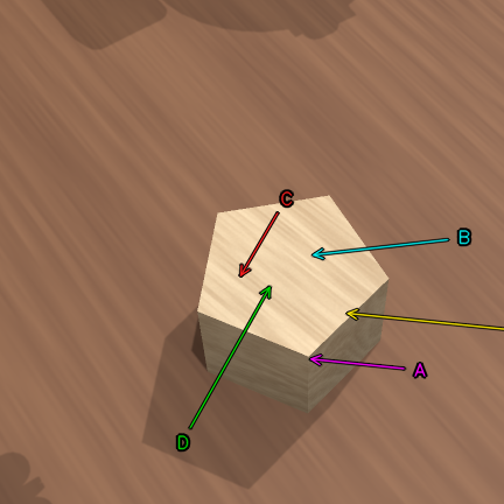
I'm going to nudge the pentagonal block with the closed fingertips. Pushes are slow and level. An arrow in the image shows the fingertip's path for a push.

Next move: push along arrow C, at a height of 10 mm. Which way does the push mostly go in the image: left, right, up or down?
down

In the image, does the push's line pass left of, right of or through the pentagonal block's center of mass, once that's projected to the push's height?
Left of it

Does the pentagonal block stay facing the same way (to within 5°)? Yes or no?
No
